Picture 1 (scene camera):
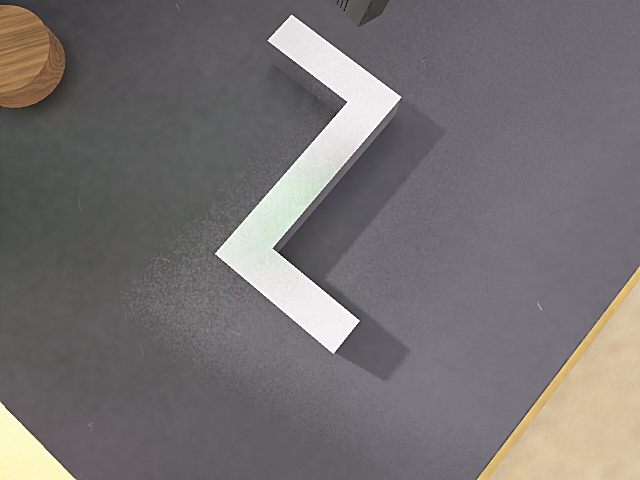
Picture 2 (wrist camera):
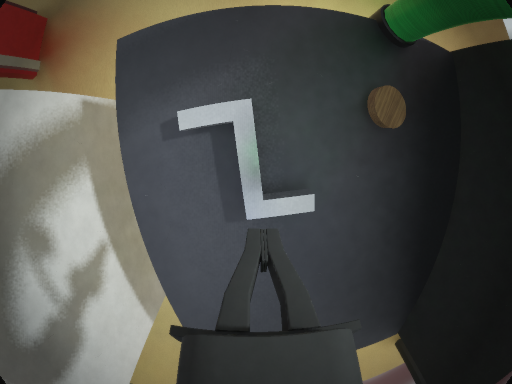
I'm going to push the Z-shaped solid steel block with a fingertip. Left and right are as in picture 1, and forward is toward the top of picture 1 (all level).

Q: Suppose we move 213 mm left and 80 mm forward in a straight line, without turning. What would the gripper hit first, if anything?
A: Nothing
